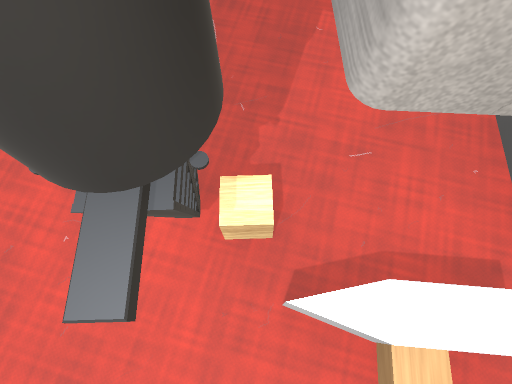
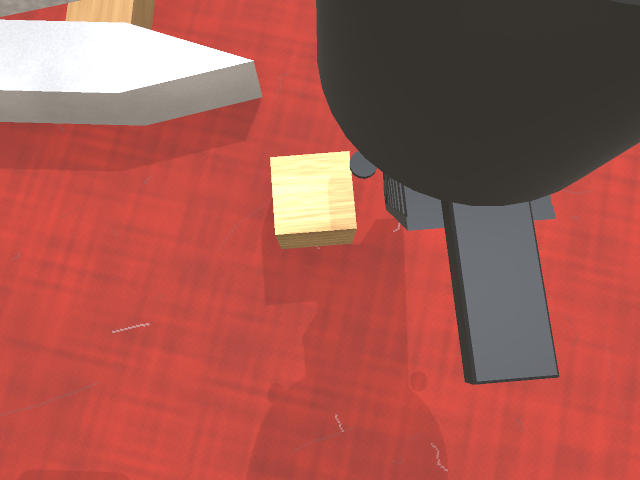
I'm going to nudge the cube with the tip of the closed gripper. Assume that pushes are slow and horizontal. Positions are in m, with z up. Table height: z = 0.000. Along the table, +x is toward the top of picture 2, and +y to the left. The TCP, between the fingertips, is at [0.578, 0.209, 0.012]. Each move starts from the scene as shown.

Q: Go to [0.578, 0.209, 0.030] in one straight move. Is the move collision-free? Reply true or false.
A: true

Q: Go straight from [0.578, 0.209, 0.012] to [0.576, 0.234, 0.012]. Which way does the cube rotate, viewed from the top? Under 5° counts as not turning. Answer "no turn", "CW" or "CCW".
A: no turn

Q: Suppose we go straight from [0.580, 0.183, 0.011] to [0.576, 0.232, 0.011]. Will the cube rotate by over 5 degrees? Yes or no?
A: No

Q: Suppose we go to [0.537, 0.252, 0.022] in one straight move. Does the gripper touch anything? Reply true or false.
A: true

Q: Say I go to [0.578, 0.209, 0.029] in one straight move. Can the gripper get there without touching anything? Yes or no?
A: Yes

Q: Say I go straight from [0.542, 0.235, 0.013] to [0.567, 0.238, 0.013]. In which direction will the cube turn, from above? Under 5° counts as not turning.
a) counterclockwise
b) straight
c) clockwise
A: b

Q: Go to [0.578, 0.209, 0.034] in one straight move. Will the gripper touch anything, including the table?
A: No

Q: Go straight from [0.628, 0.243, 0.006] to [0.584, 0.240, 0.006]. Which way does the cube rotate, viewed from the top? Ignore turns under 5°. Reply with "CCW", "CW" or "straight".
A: straight

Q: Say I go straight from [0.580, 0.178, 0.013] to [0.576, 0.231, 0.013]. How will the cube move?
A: It slides along with almost no turn.

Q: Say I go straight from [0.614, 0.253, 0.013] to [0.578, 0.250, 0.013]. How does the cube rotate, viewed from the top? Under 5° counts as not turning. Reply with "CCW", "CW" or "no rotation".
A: CCW
